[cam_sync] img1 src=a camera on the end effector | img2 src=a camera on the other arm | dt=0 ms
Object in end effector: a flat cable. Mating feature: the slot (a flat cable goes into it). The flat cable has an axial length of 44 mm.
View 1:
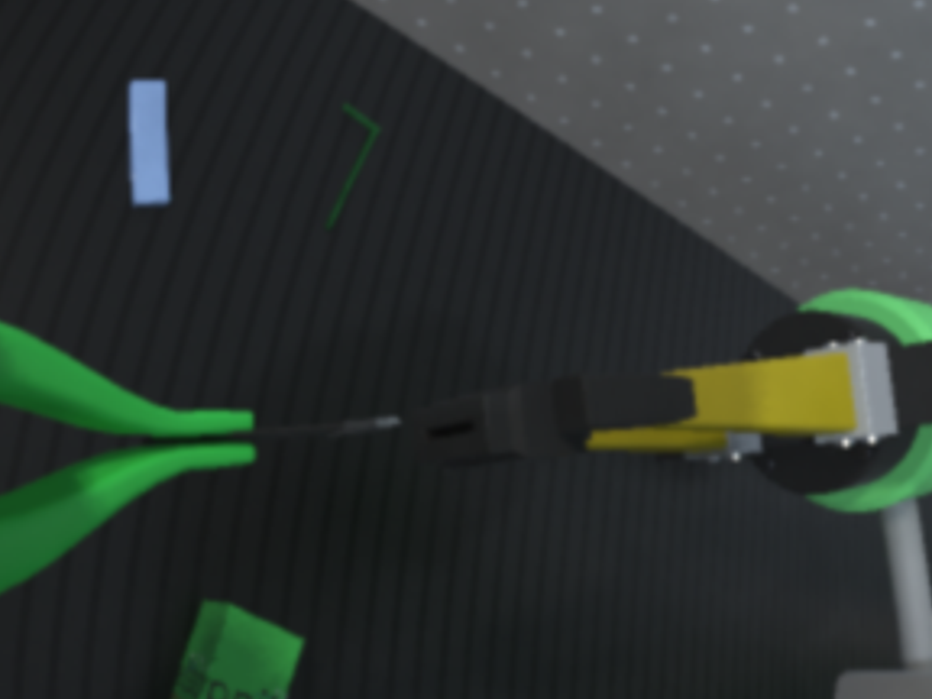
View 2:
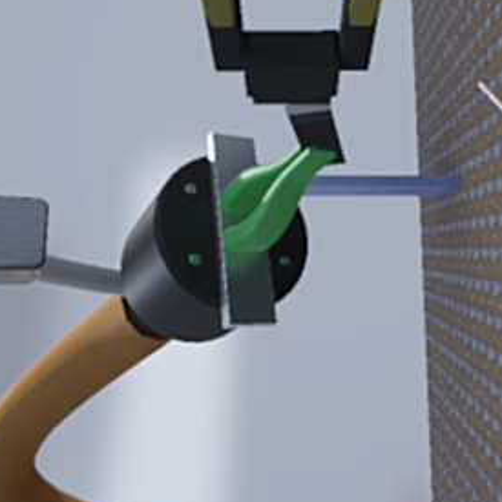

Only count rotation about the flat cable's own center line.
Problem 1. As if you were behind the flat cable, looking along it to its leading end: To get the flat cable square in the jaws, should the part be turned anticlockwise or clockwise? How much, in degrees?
7° clockwise
